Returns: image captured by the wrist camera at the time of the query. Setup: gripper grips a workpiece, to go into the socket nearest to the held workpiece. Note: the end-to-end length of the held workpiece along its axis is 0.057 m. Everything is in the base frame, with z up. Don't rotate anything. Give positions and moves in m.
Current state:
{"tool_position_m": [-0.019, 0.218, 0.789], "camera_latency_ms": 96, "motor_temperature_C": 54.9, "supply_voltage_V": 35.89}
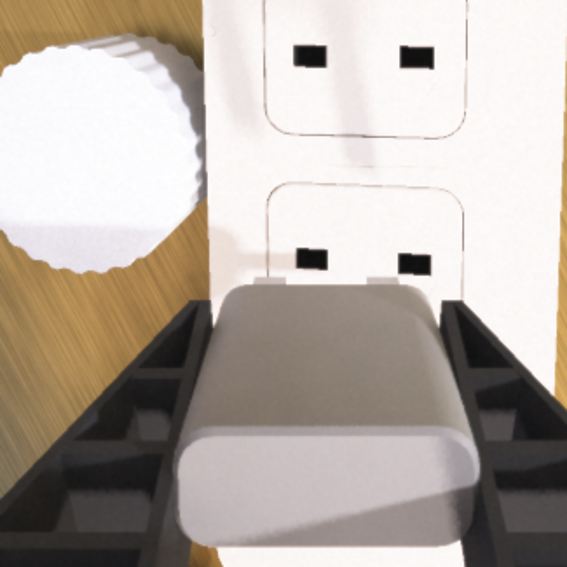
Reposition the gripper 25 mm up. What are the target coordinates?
[-0.019, 0.218, 0.814]
